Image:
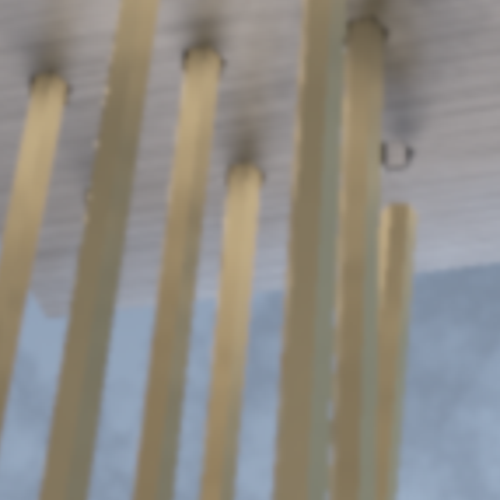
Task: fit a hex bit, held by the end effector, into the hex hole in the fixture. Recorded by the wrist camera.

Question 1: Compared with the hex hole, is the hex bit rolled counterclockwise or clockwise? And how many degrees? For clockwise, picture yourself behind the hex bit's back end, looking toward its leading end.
Hard to tell from this view: probably between 28 deg clockwise and 4 deg counterclockwise. A closer look or another angle would help.
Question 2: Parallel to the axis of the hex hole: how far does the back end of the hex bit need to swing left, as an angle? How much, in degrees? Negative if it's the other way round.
-3
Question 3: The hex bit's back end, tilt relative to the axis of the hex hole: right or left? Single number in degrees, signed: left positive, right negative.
3
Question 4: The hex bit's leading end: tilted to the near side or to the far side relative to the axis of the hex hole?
near side
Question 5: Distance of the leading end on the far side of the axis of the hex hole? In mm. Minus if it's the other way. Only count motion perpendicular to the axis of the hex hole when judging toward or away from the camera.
-1.5
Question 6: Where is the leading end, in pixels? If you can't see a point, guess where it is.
[399, 212]
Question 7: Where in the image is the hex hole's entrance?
[392, 156]
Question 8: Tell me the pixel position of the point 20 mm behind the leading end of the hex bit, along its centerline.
[386, 380]
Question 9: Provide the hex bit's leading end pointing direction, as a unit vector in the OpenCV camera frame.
[0.10, -0.88, 0.46]
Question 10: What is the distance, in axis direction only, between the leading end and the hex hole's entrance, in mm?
9.1
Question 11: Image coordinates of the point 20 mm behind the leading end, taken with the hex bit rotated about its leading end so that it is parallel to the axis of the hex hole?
[398, 376]
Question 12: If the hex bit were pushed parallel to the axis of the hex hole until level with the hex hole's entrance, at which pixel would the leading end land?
[400, 145]
